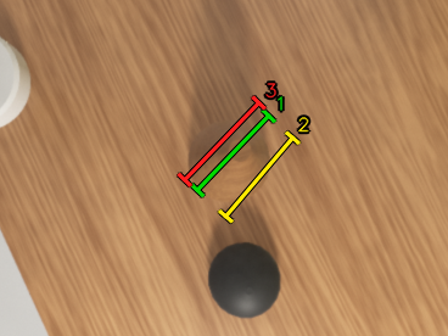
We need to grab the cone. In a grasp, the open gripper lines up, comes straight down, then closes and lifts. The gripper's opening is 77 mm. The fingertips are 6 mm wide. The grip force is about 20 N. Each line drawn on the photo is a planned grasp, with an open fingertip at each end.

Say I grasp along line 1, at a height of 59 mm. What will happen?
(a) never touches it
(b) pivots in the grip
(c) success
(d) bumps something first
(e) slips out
c
